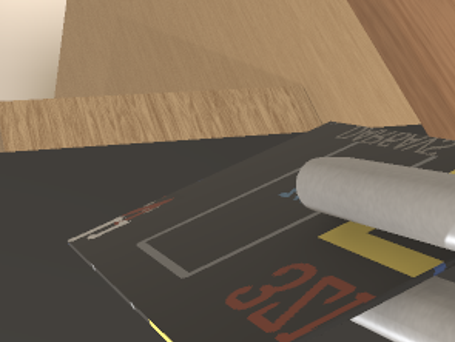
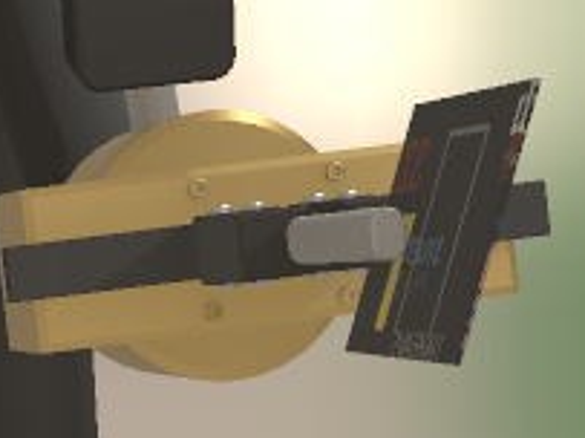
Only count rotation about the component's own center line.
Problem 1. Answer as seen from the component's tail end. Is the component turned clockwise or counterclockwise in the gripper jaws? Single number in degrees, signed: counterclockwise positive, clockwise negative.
23
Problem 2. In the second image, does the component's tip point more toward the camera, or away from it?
Toward
